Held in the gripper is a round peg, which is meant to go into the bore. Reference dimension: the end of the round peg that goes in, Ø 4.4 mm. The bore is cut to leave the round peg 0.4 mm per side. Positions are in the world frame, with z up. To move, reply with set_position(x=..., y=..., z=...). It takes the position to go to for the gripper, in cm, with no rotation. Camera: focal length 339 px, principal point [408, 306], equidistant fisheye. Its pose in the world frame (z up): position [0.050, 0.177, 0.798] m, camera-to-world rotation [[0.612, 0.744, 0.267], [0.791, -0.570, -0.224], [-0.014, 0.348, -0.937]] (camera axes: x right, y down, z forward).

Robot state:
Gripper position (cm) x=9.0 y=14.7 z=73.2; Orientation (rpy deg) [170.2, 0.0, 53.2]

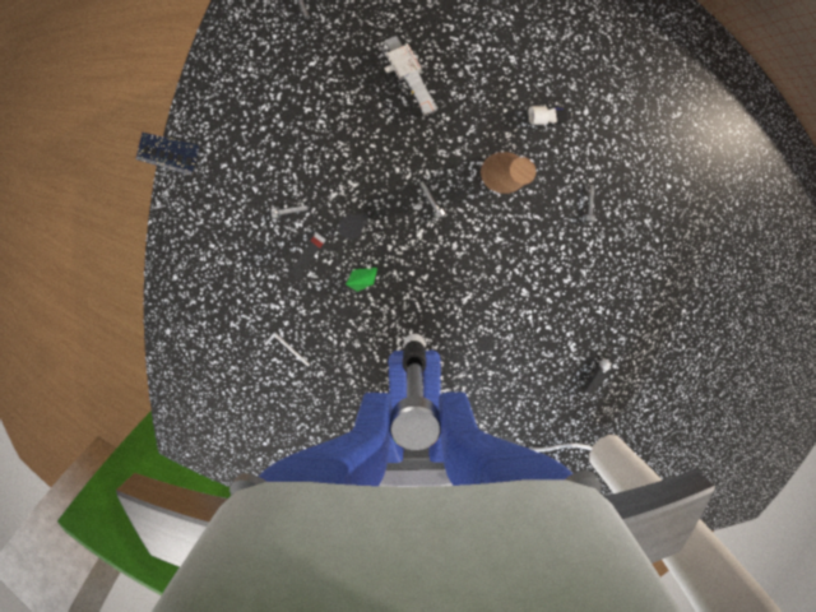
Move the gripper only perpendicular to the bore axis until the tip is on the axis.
set_position(x=9.0, y=14.7, z=73.2)

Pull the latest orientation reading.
[170.2, 0.0, 53.2]
